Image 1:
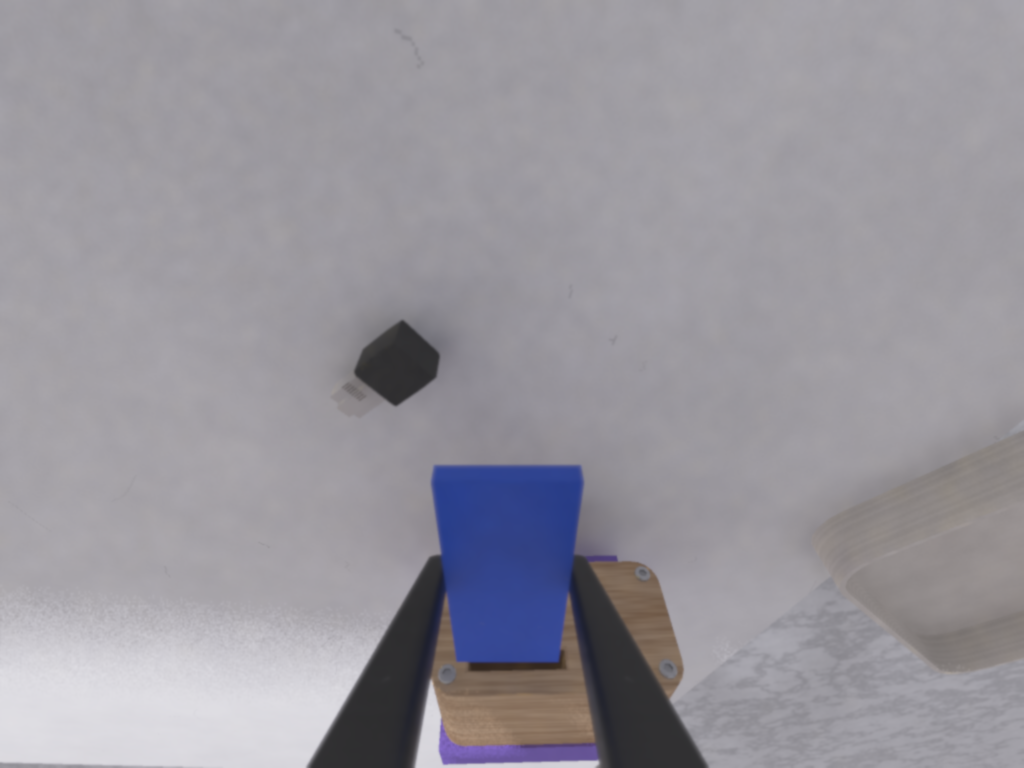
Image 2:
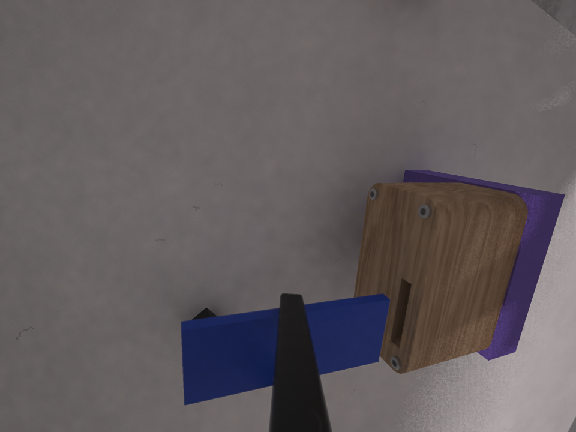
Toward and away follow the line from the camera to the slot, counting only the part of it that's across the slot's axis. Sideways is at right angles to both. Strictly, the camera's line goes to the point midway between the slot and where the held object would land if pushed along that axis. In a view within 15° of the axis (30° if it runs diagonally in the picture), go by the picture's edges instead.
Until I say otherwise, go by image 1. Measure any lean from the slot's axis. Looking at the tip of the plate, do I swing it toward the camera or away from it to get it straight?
Away
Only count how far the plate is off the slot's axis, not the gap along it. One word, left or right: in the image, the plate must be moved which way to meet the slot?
right
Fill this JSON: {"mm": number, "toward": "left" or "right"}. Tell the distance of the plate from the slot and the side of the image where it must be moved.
{"mm": 2.8, "toward": "right"}
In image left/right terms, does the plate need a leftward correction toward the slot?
No
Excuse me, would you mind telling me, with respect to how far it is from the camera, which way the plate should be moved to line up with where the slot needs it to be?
Farther from the camera
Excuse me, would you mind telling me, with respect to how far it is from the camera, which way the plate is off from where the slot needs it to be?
Too near the camera
